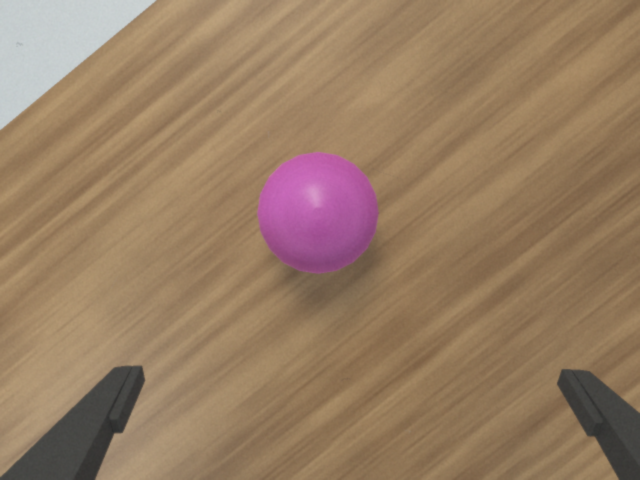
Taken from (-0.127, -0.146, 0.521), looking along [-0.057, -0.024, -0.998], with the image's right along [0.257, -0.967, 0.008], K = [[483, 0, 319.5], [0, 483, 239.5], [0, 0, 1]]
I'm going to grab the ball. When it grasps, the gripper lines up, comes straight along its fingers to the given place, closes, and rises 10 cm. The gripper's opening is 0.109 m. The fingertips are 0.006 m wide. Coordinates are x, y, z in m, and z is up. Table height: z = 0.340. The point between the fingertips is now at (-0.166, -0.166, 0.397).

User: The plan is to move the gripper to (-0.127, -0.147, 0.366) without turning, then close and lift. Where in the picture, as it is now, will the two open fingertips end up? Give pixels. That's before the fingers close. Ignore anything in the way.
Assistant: (148, 207) and (487, 211)

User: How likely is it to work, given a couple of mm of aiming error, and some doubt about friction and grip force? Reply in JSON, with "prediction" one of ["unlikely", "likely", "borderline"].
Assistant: {"prediction": "likely"}
